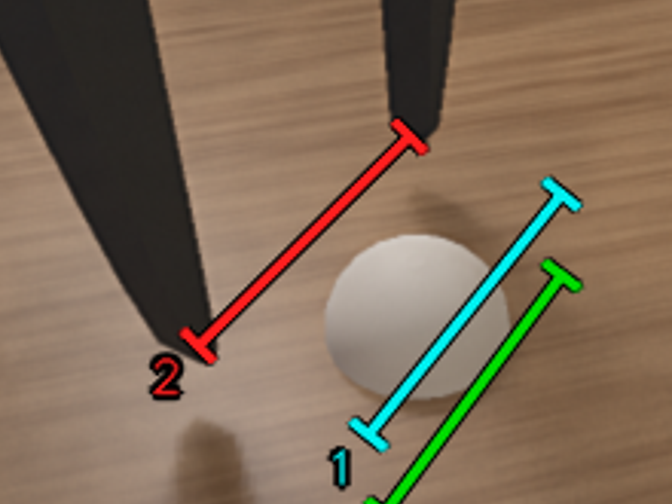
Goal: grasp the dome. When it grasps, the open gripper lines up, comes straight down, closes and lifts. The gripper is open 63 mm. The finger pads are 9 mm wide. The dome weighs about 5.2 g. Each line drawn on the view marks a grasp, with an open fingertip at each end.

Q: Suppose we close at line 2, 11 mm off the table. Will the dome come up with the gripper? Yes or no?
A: No
